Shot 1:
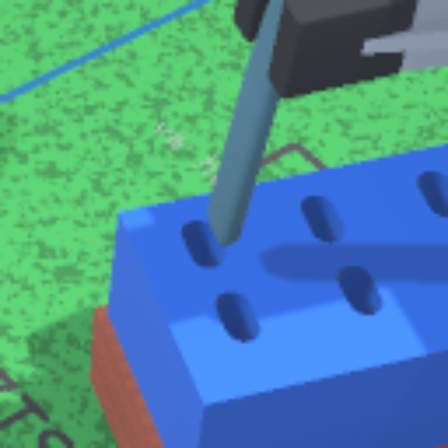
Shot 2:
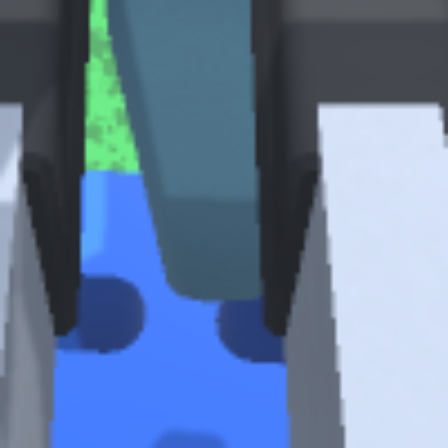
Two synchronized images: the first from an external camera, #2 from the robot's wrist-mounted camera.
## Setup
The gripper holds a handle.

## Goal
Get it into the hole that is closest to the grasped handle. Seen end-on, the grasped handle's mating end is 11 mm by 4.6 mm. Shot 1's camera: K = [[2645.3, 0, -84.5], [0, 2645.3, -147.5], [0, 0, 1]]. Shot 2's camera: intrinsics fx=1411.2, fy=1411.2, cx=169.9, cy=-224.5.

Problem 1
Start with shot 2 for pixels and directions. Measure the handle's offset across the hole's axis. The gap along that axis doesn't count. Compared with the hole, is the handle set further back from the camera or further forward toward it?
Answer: Further forward

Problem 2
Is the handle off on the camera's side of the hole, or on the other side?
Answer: the camera's side

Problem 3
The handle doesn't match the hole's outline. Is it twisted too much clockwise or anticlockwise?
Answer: anticlockwise

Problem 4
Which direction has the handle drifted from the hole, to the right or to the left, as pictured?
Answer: It has drifted to the left.

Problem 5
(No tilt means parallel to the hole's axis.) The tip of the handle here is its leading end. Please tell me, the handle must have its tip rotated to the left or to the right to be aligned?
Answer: To the left.

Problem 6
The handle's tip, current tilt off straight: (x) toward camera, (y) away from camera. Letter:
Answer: y

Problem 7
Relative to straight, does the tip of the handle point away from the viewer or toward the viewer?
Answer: away
